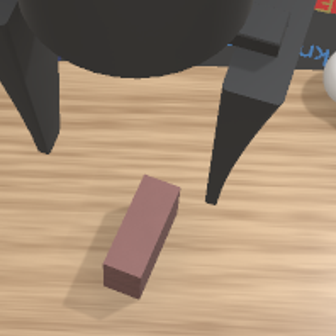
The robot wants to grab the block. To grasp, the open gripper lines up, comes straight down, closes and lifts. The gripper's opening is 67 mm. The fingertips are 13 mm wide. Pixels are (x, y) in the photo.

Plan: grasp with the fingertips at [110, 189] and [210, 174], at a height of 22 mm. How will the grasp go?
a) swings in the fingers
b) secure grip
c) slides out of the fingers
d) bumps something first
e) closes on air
c
